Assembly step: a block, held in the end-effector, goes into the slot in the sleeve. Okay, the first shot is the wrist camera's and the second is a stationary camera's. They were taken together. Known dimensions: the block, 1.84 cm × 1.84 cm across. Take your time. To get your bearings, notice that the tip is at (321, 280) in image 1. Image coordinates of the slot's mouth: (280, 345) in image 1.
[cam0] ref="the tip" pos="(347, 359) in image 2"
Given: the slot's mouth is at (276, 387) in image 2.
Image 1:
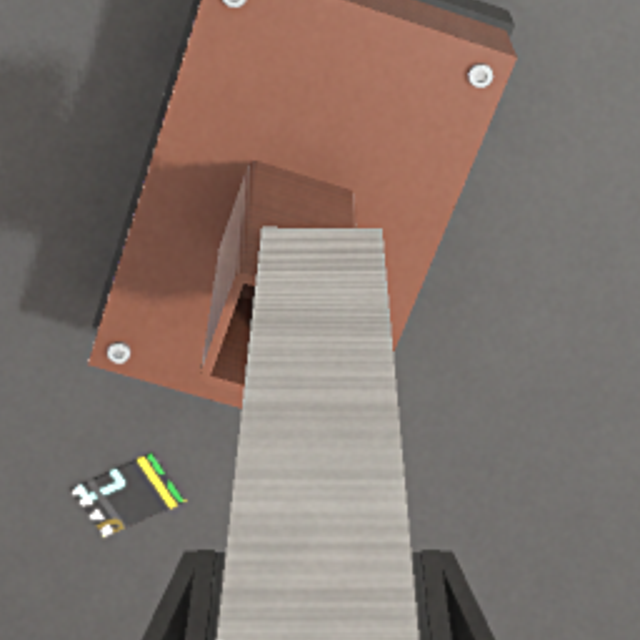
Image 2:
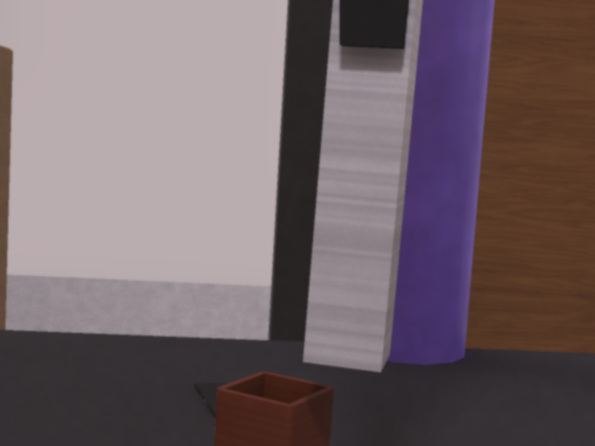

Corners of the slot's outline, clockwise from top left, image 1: (243, 282), (351, 315), (315, 406), (210, 376)
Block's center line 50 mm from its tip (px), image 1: (320, 473)
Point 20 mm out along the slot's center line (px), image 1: (276, 413)
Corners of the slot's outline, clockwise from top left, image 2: (224, 388), (265, 373), (327, 387), (289, 404)
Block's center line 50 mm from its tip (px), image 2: (365, 152)
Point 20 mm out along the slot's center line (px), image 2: (281, 310)
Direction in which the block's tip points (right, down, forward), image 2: [-0.08, 0.99, 0.11]
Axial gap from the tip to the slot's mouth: 11 mm
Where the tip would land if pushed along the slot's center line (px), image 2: (344, 404)
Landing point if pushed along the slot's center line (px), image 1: (321, 247)
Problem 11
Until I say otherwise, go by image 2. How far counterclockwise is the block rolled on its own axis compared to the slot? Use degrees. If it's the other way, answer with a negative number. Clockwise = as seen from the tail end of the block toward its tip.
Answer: 19
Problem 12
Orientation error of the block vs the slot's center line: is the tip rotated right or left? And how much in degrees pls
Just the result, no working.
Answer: Left, 1°
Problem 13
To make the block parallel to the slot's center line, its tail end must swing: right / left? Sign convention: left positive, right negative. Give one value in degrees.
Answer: 1
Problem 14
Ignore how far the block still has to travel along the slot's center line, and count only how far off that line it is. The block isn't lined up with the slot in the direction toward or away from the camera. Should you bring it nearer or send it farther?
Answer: Farther
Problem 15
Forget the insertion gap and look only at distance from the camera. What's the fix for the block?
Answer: Move it away from the camera.
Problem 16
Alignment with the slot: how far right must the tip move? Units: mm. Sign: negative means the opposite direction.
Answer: -17
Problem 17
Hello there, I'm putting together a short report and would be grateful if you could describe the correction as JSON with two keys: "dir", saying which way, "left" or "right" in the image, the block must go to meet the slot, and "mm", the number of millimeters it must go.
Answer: {"dir": "left", "mm": 17}
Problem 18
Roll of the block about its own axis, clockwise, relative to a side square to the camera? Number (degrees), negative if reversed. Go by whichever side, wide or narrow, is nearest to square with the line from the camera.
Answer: 8
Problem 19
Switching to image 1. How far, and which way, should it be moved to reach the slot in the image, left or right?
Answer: 6 mm left
